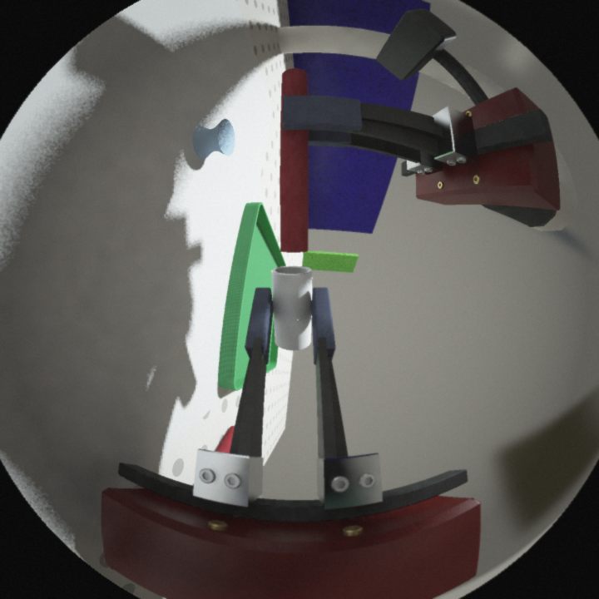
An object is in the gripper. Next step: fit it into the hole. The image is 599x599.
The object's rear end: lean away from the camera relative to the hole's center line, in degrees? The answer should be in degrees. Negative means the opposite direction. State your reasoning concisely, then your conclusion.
If it were straight, the object would be seen about 83° from end-on
It's seen about 83° from end-on
Its rear end leans 83 - 83 = 0°
=> 0
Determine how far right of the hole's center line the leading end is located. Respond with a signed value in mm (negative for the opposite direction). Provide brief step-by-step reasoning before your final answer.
Leading end at (294, 251), hole at (291, 269)
Gap along the axis ≈ 9.8 mm
Pushed straight in, it lands at (294, 270)
Its miss has a component of 2.4 px right
Scale that way ≈ 2.01 px/mm
Offset = 2.4 / 2.01 = 1.2 mm
=> +1.2
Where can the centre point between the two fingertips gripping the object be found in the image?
(284, 122)
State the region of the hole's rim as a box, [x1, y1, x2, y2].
[275, 266, 307, 273]
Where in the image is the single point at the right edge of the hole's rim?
(307, 269)
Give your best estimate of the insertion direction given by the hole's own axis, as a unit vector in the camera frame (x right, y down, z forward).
[0.00, 0.94, 0.35]
